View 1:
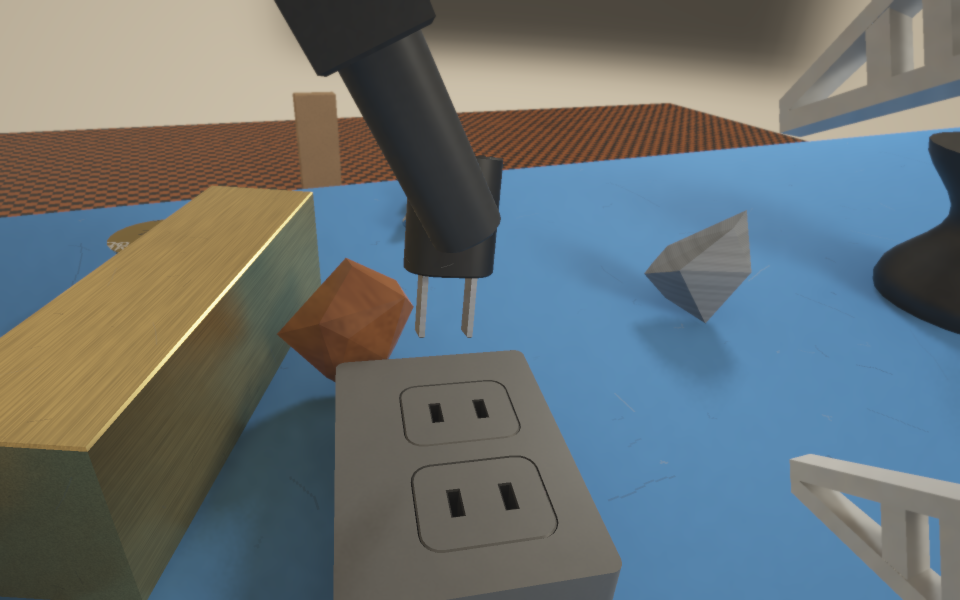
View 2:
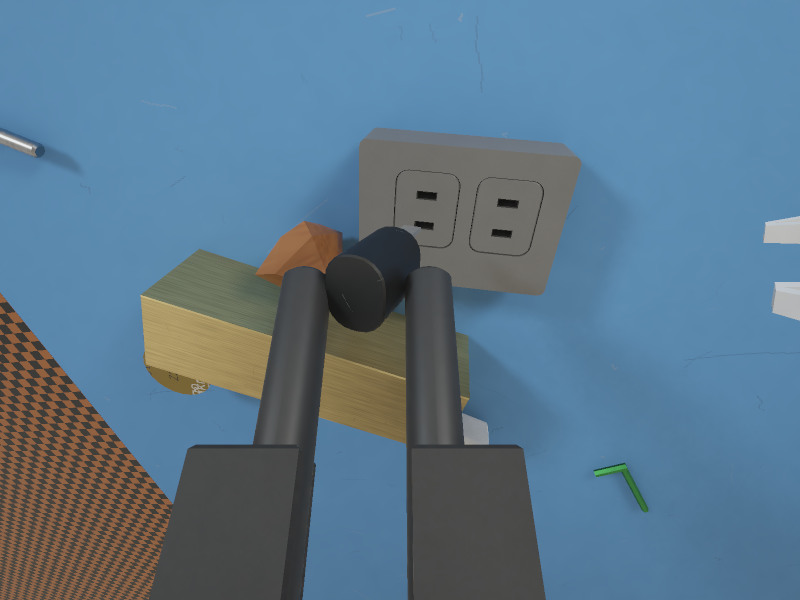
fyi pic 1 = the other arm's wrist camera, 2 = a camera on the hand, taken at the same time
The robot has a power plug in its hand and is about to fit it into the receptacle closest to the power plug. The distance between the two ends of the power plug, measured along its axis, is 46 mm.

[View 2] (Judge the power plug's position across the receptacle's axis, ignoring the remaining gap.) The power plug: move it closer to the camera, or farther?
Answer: Closer
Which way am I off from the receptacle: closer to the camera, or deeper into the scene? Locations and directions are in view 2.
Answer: Deeper into the scene.
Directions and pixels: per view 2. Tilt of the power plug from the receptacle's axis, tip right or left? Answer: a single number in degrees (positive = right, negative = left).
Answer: 15
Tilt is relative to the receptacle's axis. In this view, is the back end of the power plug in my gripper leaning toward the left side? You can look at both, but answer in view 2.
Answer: Yes
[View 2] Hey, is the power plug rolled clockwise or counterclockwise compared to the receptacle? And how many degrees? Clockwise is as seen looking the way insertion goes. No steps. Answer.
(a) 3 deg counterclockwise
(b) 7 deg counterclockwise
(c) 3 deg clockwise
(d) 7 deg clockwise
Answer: a
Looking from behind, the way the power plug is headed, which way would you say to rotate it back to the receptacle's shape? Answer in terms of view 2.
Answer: Clockwise.
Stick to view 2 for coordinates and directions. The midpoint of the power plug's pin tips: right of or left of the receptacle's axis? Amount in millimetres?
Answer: Left, 2.1 mm
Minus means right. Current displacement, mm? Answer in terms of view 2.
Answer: 2.1 mm
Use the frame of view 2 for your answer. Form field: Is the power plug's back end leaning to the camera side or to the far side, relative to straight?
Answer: The back end leans 3° to the camera side.
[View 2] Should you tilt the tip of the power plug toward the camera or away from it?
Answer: toward
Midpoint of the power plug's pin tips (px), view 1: [443, 334]
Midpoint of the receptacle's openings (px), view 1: [458, 410]
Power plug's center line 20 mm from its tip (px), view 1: [448, 260]
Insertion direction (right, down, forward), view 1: [-0.05, 0.87, 0.49]
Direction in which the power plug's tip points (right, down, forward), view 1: [-0.09, 0.97, 0.24]
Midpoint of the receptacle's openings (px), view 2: [425, 211]
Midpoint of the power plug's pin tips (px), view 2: [412, 244]
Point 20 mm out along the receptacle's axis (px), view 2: [421, 229]
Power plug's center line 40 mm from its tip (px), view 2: [364, 286]
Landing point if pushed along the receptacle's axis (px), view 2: [417, 220]
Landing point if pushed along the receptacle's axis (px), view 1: [441, 405]
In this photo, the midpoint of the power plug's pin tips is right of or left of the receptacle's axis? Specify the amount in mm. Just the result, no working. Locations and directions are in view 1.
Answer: Left, 4.9 mm
